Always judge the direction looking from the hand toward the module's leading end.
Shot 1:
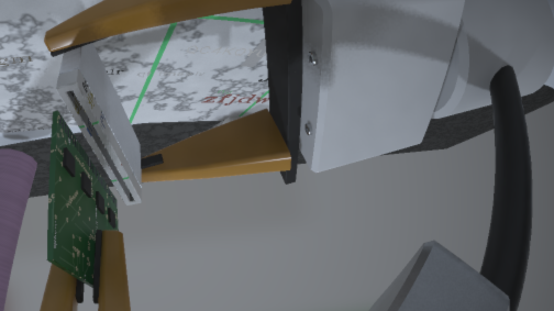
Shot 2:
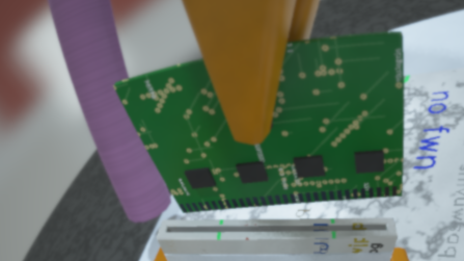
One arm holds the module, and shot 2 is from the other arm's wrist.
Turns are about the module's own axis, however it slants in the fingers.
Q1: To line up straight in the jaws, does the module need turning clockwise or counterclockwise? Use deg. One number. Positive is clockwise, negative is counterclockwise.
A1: 16
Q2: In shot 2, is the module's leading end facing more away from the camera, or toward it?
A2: away
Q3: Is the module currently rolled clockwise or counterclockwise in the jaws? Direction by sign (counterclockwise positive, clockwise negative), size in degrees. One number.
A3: 16
